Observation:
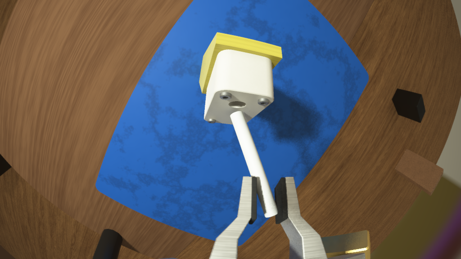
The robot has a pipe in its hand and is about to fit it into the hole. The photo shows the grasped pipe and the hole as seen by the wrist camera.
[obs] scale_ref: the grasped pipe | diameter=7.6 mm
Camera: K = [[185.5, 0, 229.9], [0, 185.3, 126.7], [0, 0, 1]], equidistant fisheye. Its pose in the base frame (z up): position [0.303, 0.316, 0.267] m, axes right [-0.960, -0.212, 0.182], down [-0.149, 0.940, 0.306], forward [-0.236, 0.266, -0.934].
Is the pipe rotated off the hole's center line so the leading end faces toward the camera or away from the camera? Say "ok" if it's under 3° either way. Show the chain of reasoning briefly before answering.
If it were straight, the pipe would be seen about 71° from end-on
It's seen about 69° from end-on
Its back end leans 71 - 69 = 2° toward the camera, so its leading end points away from the camera
So: ok
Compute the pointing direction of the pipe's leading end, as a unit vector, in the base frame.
[0.36, -0.70, -0.61]
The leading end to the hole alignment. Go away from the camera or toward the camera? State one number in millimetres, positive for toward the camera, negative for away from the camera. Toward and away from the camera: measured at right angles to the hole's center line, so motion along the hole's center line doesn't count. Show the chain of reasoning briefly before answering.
Leading end at (236, 114), hole at (237, 104)
Gap along the axis ≈ 1.5 mm
Pushed straight in, it lands at (236, 111)
Its miss has a component of 7.0 px away from the camera
Scale that way ≈ 0.64 px/mm
Offset = 7.0 / 0.64 = 10.9 mm
So: 10.9
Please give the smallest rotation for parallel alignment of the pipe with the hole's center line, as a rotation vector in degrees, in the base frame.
[-9, 10, -16]
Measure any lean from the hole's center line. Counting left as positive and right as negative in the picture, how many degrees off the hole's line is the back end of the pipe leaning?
-21°
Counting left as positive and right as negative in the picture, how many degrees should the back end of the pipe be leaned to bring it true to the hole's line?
21°
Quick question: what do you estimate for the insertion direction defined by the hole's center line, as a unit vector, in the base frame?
[0.04, -0.85, -0.53]
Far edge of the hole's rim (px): (237, 107)
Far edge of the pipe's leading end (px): (236, 116)
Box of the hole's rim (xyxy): [228, 101, 246, 107]
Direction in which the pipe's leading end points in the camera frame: [-0.31, -0.90, 0.30]
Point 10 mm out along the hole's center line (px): (236, 123)
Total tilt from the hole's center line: 21°
